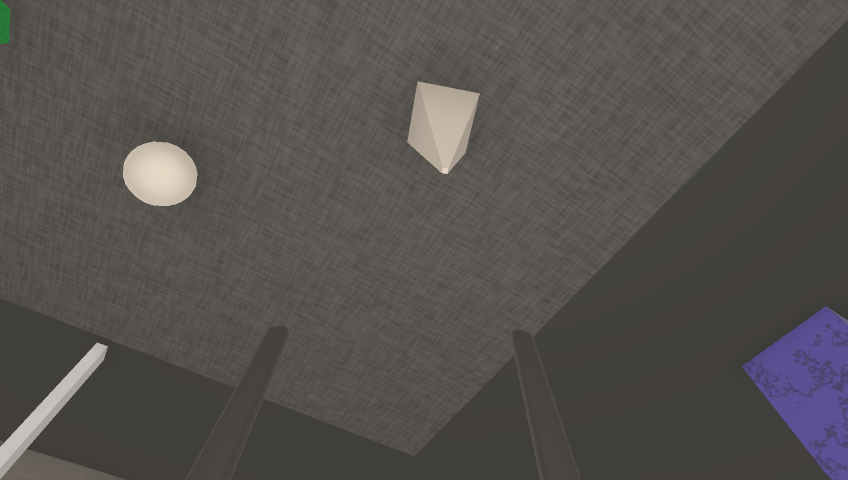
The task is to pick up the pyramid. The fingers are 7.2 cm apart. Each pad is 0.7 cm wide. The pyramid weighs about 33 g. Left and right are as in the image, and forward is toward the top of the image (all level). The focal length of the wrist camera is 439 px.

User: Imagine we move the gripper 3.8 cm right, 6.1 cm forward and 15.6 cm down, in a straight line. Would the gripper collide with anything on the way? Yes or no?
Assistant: Yes
